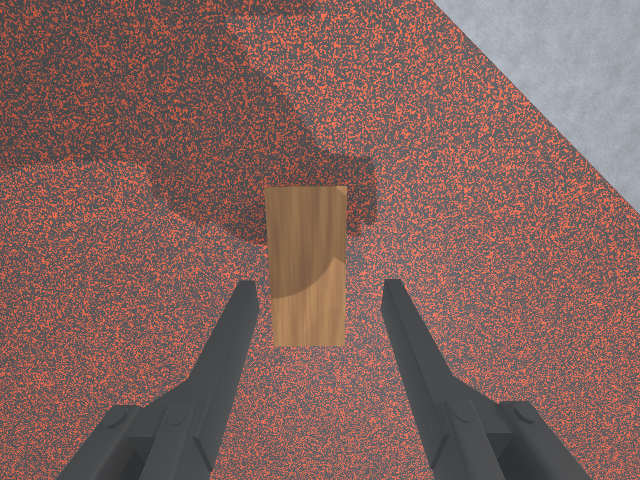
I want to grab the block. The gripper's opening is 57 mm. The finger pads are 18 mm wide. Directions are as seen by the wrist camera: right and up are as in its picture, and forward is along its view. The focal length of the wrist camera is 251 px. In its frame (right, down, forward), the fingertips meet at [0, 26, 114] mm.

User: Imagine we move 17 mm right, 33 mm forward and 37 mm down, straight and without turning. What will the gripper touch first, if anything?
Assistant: The block

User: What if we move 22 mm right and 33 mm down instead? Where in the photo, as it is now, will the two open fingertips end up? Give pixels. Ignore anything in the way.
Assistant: [305, 369] and [430, 367]

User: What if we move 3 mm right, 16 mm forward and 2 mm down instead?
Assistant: [271, 292] and [380, 291]

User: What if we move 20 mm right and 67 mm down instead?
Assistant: [302, 444] and [426, 443]

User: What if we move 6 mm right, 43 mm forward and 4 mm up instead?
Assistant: [284, 274] and [375, 273]
